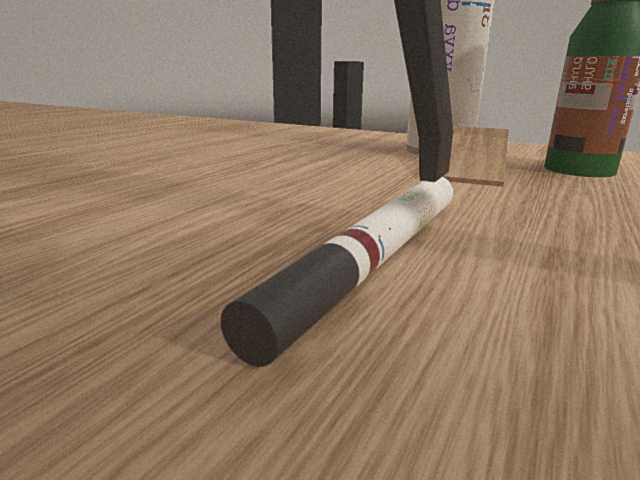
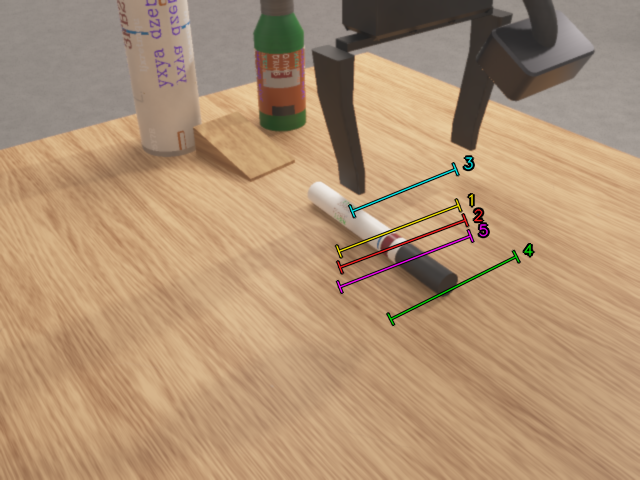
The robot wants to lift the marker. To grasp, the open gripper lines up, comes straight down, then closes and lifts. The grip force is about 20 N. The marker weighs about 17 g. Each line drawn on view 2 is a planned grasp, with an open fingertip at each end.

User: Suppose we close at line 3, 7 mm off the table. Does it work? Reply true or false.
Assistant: false

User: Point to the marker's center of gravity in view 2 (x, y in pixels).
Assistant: (375, 233)
